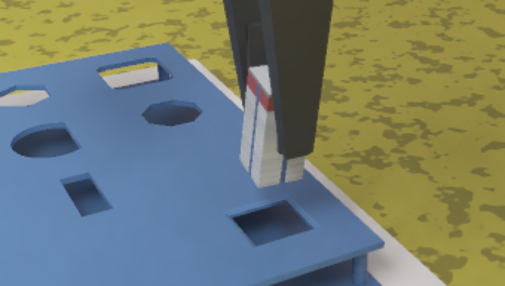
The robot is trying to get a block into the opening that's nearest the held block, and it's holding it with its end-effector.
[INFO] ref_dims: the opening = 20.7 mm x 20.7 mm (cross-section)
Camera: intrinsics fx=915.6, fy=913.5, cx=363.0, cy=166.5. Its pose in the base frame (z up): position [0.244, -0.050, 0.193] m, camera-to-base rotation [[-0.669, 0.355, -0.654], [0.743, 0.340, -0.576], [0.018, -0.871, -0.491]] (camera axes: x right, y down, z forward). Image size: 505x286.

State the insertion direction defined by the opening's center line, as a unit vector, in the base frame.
[0.00, 0.00, -1.00]
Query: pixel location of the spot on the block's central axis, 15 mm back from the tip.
(275, 130)
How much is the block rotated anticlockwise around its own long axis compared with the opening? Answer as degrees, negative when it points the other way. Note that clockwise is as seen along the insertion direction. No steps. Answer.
-2
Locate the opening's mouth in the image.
(271, 218)
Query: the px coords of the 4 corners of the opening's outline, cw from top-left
(229, 212), (285, 196), (314, 225), (256, 243)
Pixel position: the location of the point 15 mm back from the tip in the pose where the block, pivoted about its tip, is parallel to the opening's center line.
(269, 126)
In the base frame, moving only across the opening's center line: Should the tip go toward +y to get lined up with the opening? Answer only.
No
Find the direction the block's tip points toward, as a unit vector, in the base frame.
[-0.01, -0.19, -0.98]
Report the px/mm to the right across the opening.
3.1
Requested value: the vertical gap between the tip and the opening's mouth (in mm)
21 mm
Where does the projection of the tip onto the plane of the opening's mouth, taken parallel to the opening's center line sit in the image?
(272, 226)
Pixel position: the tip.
(270, 169)
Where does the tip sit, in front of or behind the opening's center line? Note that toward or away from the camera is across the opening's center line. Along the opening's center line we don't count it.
In front
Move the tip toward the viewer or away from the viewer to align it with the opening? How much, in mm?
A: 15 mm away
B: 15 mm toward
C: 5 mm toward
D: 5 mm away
D
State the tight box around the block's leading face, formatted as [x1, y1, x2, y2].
[239, 151, 302, 188]
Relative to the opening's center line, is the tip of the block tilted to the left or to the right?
Left
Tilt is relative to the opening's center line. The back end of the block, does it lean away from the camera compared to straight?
No
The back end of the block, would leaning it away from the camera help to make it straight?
Yes
